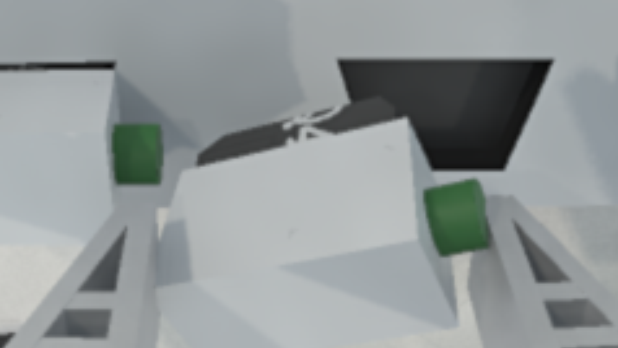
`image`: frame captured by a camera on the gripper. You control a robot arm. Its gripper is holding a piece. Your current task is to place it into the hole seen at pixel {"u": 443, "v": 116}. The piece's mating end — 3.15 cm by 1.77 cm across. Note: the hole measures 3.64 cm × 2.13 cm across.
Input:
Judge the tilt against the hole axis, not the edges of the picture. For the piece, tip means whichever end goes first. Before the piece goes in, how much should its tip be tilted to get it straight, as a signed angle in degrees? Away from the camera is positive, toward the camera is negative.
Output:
+14°

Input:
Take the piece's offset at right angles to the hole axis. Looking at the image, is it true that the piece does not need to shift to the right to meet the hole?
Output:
No

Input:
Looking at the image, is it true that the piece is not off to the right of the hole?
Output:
Yes

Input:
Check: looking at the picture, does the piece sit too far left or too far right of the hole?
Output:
Too far left

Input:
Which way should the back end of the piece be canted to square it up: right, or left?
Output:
It should be canted right.

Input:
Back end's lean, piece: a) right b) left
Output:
b

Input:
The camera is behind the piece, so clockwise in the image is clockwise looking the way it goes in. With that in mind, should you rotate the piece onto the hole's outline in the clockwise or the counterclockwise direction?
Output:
Rotate it in the clockwise direction.

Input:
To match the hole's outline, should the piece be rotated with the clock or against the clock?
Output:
with
